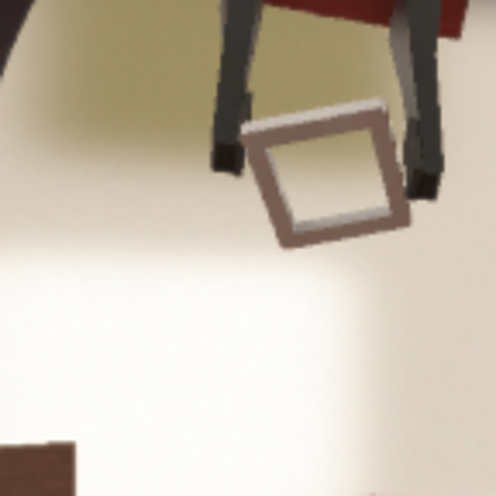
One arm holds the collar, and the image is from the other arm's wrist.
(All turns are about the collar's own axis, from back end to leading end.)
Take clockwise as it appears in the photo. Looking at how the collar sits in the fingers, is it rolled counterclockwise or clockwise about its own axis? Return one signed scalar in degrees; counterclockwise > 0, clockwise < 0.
22
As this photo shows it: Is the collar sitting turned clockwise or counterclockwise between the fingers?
Counterclockwise
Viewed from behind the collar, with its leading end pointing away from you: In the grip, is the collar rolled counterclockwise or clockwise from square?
Clockwise
